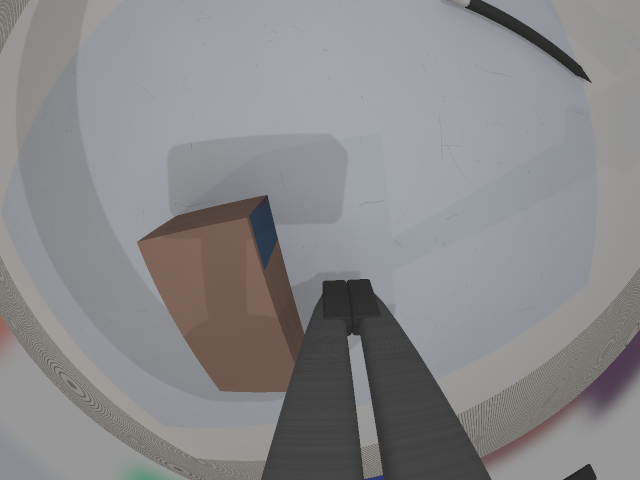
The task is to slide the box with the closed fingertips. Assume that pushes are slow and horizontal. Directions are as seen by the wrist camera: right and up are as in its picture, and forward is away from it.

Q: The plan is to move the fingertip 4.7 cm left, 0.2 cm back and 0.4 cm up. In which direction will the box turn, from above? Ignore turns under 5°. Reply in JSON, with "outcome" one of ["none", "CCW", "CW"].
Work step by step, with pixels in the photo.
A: The push goes from (346, 288) to (243, 278).
In the photo, it goes mostly left.
The center of mass is at (236, 308). Projected to the push's height, it's at (239, 301).
The push's line passes above the center of mass.
Pushing left, above the center of mass, turns it counterclockwise.
Answer: {"outcome": "CCW"}
